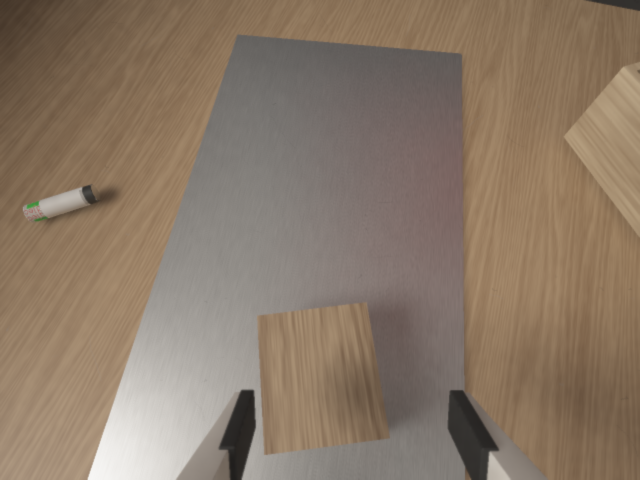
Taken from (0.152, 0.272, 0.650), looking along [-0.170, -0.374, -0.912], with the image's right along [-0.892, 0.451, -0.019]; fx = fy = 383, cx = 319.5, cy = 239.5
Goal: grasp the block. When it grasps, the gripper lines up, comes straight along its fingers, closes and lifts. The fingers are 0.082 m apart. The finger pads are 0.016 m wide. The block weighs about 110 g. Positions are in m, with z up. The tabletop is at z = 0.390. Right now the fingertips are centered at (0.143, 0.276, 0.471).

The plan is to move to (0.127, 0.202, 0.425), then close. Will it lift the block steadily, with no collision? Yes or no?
No
